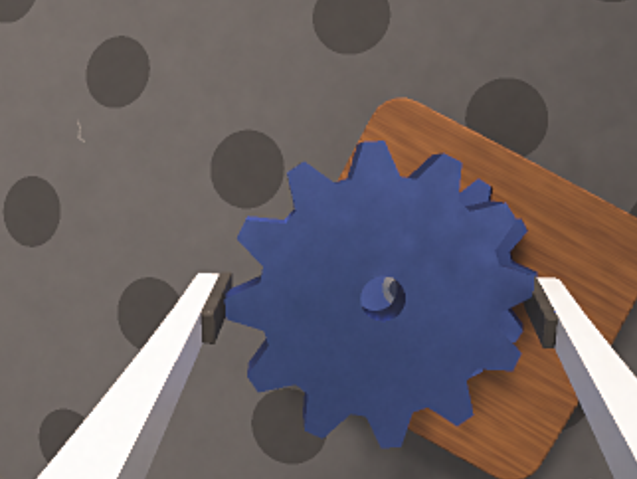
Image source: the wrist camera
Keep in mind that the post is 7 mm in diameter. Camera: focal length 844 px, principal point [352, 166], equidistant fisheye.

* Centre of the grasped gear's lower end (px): [375, 289]
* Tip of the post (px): [399, 288]
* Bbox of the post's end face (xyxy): [389, 278, 408, 298]
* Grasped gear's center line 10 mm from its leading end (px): [382, 298]
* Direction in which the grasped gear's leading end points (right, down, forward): [-0.09, 0.00, 1.00]
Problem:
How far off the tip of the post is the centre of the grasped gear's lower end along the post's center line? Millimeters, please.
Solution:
Hard to tell from nearly end-on: roughly 5 to 22 mm. A look from the side would settle it.
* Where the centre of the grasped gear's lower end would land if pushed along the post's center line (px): [386, 285]
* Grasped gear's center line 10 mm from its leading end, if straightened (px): [364, 294]
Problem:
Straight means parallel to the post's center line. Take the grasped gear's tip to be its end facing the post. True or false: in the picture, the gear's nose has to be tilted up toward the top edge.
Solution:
False
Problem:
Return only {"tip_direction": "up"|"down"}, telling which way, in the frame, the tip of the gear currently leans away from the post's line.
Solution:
{"tip_direction": "up"}
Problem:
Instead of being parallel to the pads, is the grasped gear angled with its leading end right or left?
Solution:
Left
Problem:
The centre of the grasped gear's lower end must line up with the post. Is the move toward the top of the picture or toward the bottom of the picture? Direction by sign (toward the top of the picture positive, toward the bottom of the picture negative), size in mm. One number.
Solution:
-0.6
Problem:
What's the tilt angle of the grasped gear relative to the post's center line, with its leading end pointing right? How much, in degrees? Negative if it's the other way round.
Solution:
-17
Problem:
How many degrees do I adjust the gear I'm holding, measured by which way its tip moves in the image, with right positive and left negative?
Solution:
17°
